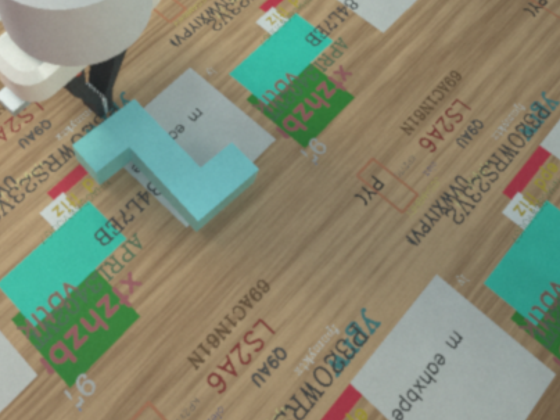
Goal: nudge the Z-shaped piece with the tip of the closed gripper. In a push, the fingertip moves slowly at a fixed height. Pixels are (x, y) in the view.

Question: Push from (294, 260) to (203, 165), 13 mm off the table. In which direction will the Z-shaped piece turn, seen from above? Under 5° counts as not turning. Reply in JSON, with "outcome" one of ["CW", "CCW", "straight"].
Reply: {"outcome": "CCW"}
